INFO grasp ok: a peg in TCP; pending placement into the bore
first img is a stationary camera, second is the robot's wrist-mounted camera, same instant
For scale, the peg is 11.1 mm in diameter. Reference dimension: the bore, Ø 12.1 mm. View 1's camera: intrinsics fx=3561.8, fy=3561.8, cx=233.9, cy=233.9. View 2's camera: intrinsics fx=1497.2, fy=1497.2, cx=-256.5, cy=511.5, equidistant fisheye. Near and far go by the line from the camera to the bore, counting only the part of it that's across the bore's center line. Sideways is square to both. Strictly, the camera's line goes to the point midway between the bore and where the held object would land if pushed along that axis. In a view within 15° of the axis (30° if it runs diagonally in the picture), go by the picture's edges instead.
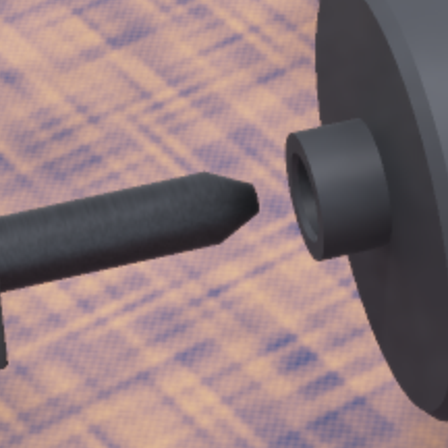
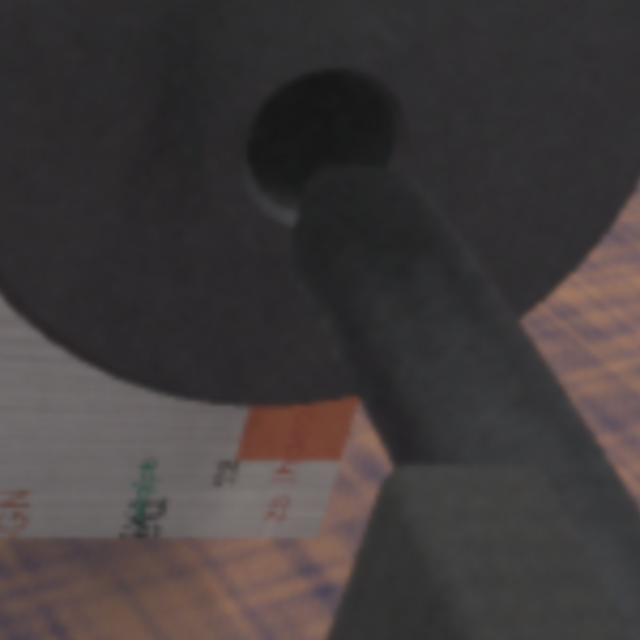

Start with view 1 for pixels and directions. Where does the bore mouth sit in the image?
(304, 197)
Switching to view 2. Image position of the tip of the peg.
(334, 191)
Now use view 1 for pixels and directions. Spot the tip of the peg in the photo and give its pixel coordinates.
(254, 198)
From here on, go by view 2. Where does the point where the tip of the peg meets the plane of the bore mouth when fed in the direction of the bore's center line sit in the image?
(303, 145)
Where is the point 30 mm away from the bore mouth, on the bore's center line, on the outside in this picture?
(477, 387)
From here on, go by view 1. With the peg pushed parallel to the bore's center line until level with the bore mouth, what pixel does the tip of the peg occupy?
(300, 188)
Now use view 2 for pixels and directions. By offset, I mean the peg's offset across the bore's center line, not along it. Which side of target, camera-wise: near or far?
Near.
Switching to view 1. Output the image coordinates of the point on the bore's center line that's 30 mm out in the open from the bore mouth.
(110, 240)
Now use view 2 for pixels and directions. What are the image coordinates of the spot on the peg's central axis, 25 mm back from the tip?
(464, 404)
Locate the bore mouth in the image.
(325, 150)
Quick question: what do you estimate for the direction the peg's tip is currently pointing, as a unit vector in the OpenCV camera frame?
[0.00, -0.66, 0.75]
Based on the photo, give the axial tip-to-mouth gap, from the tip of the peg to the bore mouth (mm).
7.1 mm
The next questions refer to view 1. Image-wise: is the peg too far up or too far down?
Too far up
